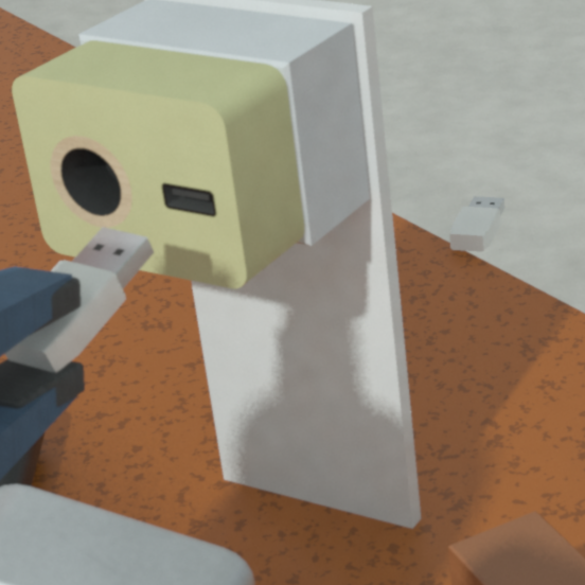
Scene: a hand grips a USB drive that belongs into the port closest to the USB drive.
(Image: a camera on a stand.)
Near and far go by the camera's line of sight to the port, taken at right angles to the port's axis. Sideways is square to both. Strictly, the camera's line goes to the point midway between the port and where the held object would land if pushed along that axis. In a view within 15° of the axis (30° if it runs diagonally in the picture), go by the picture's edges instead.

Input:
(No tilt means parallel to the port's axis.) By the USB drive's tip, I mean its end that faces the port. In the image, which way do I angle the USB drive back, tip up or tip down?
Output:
Tip down
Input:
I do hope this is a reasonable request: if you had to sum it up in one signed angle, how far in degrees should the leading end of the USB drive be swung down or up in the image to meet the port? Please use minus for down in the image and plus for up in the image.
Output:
-12°
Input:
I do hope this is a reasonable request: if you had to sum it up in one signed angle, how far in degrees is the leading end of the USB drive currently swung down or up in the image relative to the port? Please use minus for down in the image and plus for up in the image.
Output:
+12°
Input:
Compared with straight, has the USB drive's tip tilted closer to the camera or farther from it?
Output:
Closer to the camera.
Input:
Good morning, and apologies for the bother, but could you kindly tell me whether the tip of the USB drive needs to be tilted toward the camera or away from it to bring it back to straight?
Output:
Away
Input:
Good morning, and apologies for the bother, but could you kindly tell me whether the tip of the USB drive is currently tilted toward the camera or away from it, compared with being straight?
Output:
Toward
